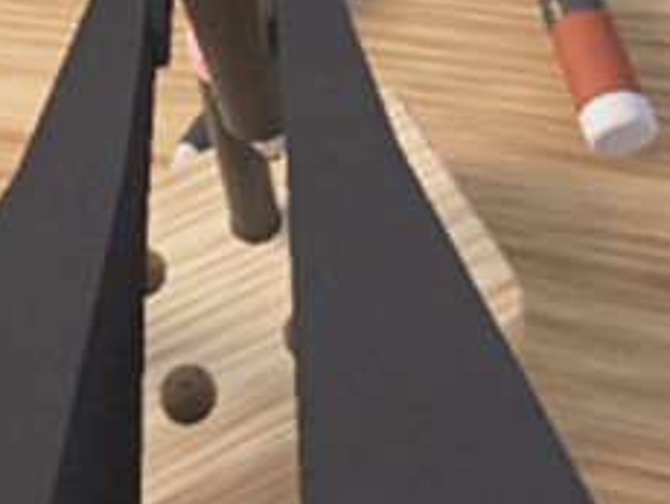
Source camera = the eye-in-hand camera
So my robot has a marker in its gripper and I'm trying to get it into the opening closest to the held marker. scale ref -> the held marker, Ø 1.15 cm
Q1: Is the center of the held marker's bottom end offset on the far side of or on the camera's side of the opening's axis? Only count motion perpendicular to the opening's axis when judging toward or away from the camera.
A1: camera's side
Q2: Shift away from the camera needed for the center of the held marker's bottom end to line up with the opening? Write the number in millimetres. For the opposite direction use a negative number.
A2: 6.2
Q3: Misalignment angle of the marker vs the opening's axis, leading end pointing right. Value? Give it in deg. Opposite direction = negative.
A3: 4.4
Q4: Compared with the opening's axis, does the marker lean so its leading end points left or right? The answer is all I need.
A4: right
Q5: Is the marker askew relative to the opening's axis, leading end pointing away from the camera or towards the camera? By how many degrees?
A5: 0.8° towards
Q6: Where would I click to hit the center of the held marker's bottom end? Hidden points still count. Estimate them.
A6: [276, 159]
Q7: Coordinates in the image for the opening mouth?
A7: [311, 333]
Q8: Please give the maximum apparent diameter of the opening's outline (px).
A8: 59
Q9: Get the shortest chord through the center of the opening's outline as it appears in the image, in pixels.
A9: 58
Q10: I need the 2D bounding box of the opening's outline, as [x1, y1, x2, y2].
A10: [282, 304, 340, 363]
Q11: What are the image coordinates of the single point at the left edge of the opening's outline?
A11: [282, 338]
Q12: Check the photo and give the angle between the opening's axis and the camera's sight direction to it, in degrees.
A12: 21.9
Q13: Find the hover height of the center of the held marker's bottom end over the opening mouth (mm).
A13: 85.0
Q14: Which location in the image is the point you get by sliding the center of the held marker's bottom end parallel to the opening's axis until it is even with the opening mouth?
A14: [310, 364]
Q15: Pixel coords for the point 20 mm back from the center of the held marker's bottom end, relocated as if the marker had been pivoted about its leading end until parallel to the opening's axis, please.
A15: [264, 90]
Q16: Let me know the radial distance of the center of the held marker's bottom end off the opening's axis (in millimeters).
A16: 6.3
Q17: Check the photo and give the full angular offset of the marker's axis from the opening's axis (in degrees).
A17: 4.5
